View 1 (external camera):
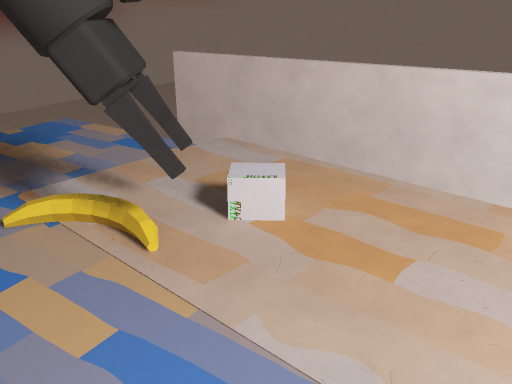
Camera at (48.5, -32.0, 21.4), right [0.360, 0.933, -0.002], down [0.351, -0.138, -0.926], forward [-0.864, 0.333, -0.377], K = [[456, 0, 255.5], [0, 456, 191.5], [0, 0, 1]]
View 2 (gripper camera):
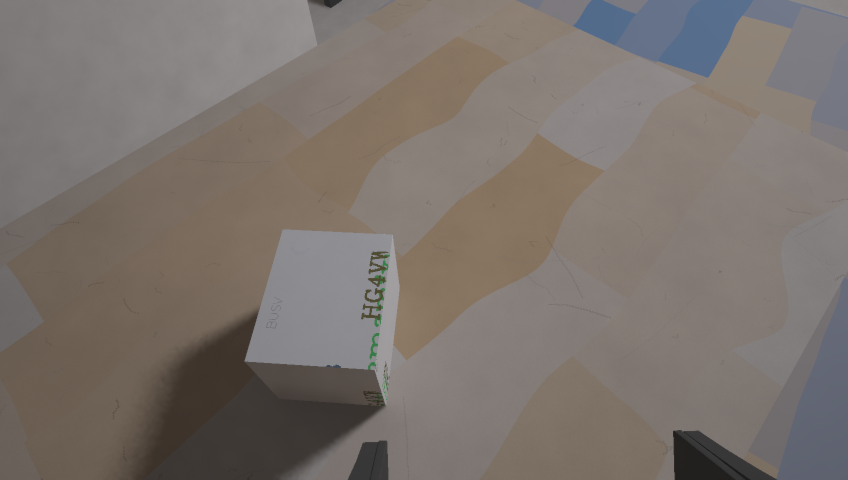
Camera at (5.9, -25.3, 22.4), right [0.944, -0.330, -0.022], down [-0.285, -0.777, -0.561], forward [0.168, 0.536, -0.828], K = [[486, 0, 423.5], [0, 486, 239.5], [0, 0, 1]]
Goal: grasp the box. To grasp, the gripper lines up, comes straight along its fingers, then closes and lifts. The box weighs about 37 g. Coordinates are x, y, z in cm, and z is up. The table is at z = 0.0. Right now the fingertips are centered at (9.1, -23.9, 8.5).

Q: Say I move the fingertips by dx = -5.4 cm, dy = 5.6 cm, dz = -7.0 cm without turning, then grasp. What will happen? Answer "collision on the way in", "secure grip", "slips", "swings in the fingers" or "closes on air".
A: slips
